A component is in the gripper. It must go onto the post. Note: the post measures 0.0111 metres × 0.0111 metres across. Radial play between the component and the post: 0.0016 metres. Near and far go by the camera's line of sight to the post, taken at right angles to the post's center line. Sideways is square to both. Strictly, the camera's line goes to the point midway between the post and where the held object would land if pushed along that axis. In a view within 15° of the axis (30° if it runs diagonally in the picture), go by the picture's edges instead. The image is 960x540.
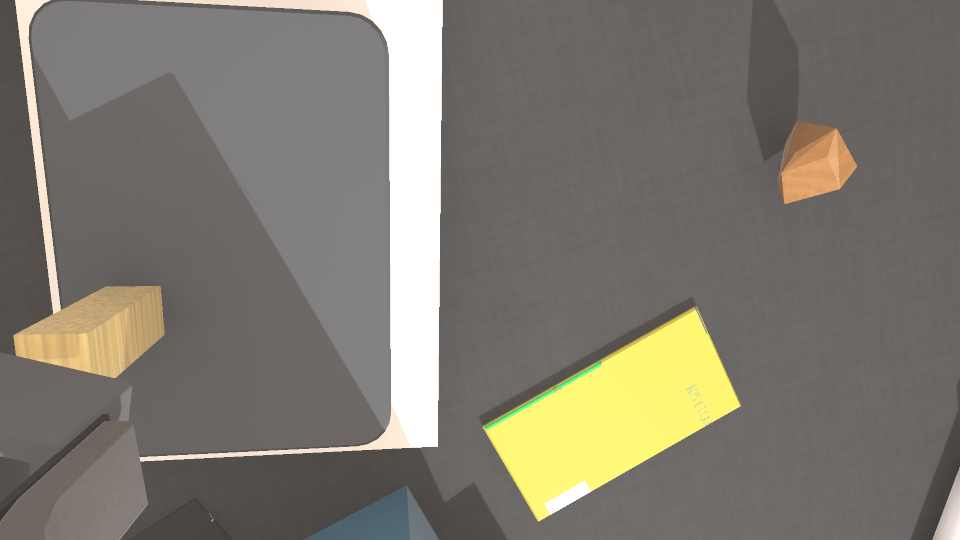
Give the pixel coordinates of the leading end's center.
(59, 425)

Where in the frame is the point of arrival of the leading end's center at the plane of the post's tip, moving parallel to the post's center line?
(88, 399)

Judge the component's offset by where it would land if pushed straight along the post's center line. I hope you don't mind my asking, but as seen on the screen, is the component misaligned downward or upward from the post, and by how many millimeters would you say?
Downward, 8 mm

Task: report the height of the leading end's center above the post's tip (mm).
10

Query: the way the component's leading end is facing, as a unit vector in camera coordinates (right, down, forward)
[0.00, -0.29, 0.96]

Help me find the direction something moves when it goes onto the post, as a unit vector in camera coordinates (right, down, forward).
[-0.15, -0.20, 0.97]

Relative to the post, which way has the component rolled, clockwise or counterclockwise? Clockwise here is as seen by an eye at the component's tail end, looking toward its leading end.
clockwise

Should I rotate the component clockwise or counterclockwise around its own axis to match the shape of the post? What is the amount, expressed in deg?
13° counterclockwise

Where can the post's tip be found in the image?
(54, 366)

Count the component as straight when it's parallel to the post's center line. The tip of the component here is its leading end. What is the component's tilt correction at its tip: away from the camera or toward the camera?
The tip needs 10° away from the camera.

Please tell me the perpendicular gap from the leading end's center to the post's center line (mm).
8
